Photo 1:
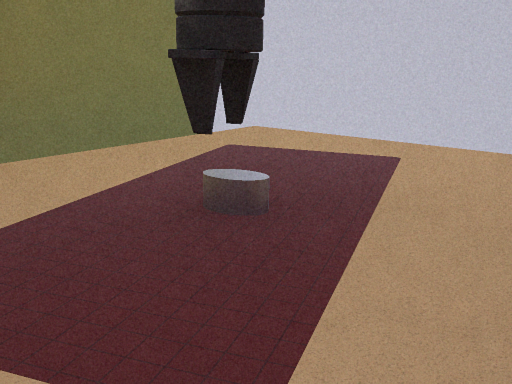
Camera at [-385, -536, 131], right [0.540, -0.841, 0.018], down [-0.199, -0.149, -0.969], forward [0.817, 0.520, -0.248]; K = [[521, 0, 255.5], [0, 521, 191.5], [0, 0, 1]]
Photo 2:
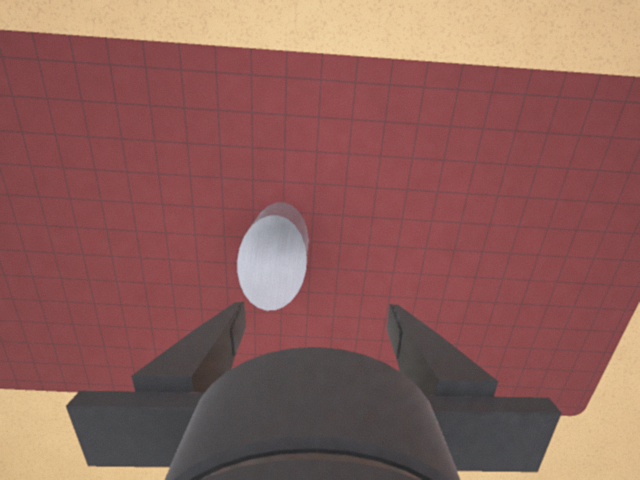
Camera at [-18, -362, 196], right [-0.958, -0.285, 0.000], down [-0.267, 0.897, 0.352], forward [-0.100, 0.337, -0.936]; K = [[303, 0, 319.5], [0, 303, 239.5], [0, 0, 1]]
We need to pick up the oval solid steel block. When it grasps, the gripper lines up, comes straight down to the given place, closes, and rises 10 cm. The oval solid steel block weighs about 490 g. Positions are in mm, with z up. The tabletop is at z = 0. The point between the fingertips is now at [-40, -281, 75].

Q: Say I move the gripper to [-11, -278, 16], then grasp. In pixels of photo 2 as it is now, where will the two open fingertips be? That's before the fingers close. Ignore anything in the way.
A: [221, 254] and [324, 256]

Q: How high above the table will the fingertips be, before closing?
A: 16 mm

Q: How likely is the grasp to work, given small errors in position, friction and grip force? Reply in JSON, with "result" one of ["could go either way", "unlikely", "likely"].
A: {"result": "likely"}

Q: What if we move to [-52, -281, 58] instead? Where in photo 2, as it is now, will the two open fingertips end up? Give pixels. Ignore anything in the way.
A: [275, 300] and [401, 302]

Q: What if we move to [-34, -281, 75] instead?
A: [231, 310] and [374, 313]

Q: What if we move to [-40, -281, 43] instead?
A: [258, 281] and [375, 283]

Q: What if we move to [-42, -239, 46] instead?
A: [245, 344] and [355, 345]

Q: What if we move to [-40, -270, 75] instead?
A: [240, 333] and [379, 335]

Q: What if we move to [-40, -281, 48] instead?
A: [256, 286] and [377, 288]

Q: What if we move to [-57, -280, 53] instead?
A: [284, 299] and [406, 301]

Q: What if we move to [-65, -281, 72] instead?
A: [296, 322] and [433, 325]
